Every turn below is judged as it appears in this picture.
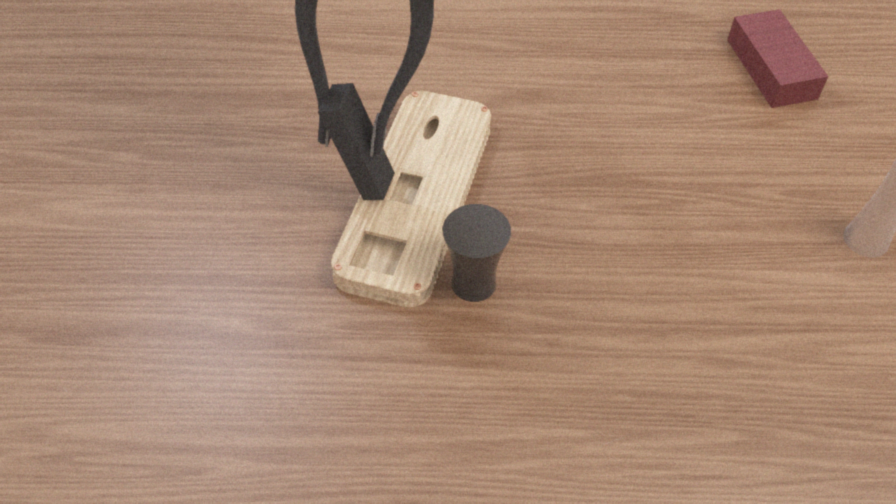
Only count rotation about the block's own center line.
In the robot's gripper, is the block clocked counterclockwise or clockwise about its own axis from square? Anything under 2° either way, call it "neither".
Clockwise

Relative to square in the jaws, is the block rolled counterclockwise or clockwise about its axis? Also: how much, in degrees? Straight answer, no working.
7.2° clockwise

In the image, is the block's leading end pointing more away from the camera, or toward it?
Away
